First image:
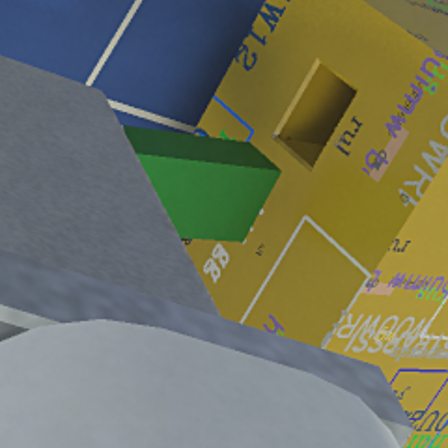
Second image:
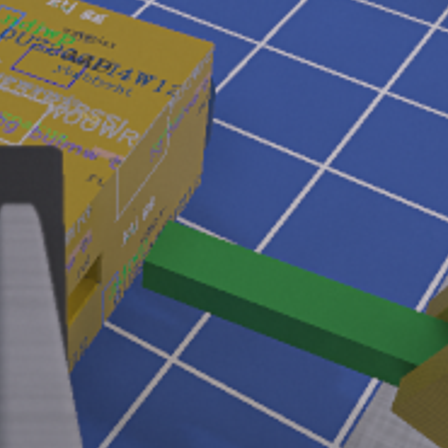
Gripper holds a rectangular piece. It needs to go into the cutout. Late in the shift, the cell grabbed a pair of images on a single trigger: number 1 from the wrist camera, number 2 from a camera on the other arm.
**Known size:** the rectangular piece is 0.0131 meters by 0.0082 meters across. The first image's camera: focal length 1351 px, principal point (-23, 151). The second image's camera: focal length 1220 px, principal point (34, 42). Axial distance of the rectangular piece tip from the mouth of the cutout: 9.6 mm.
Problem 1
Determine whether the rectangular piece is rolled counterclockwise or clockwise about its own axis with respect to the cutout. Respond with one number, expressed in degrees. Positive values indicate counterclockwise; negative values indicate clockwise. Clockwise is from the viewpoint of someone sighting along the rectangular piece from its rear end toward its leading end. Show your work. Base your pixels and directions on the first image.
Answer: Across its leading end, its midline runs from (227, 227) to (265, 156)
Matched to the cutout, that would run from (227, 227) to (266, 156)
So it's rolled about 0°
Answer: 0
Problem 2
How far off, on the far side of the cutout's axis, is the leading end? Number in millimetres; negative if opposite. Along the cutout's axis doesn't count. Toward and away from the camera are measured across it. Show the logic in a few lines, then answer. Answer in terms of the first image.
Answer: The first image: leading end at (246, 192), cutout at (313, 114)
The second image: leading end at (155, 253), cutout at (85, 289)
Let g be the gap along the axis, d the offset away from the first image's camera, and s the offset downward in the first image
s ≈ 13.7 mm
In the first image it looks 7.3 mm out along the axis: 0.65 g + 0.76 d - 0.04 s = 7.3
In the second image it looks 10.8 mm out along the axis: 0.95 g + 0.3 d + 0.07 s = 10.8
Solving: g = 9.7 mm, d = 2.0 mm
Answer: 2.0
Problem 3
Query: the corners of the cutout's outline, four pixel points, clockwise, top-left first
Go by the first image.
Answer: (317, 62), (354, 91), (309, 166), (274, 136)
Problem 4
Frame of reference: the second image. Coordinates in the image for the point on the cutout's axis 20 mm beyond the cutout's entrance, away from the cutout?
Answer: (172, 327)
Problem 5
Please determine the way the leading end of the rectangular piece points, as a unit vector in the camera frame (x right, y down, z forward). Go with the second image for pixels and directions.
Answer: [-0.88, -0.28, 0.38]
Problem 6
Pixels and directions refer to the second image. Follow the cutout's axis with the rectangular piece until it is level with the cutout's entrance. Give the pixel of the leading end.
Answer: (114, 236)
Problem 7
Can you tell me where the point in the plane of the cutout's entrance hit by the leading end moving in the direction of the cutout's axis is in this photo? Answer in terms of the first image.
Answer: (288, 198)
